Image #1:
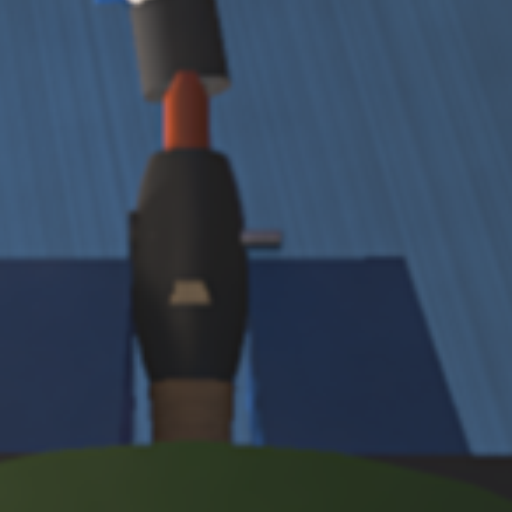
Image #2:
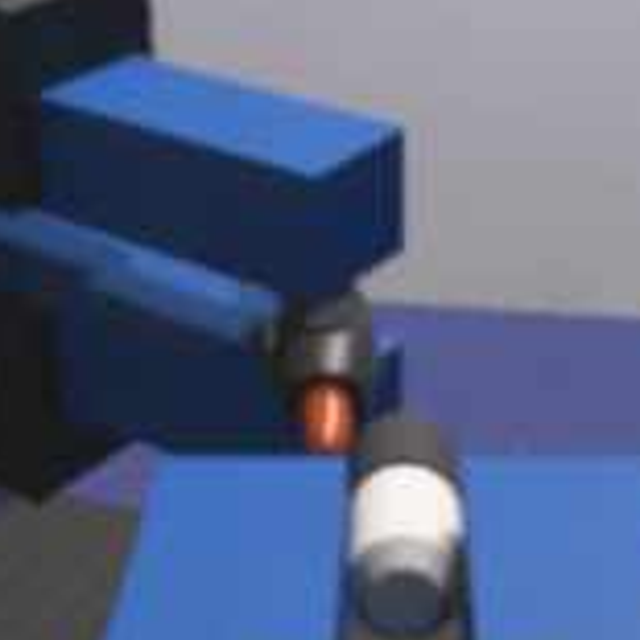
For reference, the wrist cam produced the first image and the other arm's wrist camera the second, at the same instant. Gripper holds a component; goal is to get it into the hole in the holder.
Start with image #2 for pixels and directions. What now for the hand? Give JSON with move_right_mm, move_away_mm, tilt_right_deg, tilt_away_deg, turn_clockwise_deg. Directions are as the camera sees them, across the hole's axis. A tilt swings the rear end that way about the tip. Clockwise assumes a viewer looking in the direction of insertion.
{"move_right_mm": 6.7, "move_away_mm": -0.3, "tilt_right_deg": 4, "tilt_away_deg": 8, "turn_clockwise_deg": 0}
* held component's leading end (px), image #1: (187, 74)
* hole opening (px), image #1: (187, 90)
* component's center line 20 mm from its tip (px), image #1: (190, 286)
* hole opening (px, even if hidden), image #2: (404, 458)
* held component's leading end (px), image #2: (327, 456)
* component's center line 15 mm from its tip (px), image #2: (324, 368)
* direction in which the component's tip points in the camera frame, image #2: [0.06, 0.36, -0.93]
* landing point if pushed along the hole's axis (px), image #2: (327, 457)
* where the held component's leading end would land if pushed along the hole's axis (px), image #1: (187, 71)
